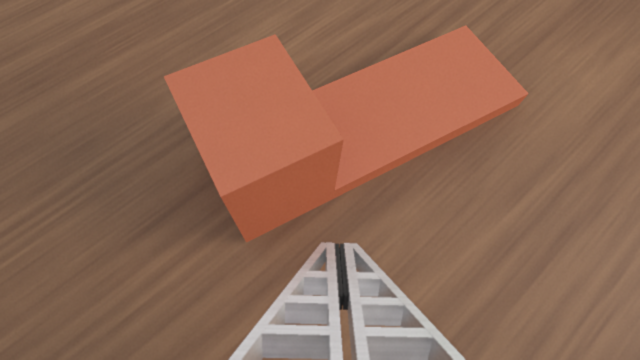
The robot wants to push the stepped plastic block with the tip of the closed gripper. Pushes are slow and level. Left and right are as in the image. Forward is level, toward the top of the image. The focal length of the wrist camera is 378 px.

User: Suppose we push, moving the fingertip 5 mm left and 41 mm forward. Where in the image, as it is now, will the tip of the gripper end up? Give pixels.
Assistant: (322, 144)

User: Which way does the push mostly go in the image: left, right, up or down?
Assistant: up

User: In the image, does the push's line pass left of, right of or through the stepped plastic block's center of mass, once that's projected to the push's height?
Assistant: Through it

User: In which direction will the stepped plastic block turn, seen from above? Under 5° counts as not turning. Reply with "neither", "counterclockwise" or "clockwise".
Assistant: neither

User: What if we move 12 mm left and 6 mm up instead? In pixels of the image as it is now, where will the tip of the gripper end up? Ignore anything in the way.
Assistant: (302, 245)

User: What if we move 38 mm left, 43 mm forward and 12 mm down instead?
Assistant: (242, 155)

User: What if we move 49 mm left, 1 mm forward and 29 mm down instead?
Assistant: (214, 263)

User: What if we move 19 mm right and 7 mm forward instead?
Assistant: (390, 231)
